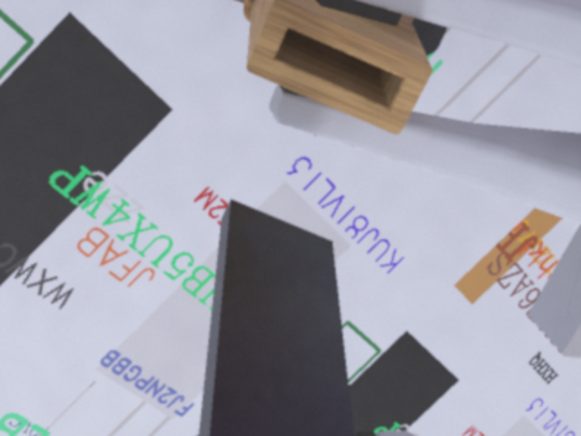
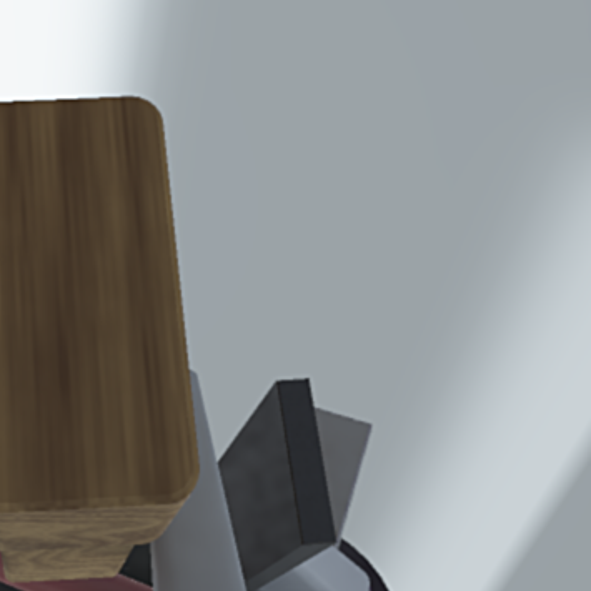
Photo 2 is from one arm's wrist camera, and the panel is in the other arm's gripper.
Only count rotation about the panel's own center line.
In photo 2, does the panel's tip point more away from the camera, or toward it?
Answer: Toward
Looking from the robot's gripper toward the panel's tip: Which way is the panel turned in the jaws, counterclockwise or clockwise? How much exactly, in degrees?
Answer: 26 degrees clockwise
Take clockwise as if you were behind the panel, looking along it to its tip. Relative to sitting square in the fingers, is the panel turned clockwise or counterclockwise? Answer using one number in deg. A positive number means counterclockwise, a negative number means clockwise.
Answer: -26
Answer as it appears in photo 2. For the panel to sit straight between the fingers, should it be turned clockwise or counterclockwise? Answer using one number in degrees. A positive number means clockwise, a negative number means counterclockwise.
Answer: 26
